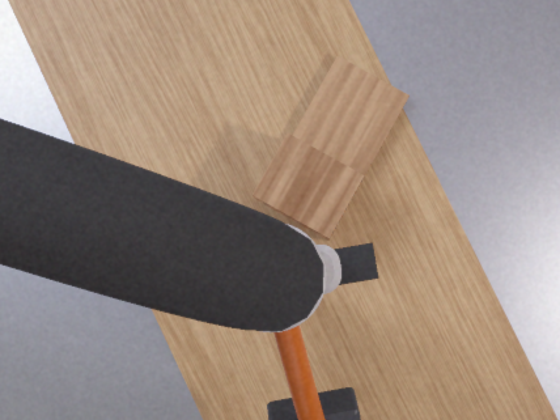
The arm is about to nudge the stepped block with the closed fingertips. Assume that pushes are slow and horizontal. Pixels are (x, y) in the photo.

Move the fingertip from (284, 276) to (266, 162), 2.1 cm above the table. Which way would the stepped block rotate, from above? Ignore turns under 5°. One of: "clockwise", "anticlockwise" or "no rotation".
clockwise
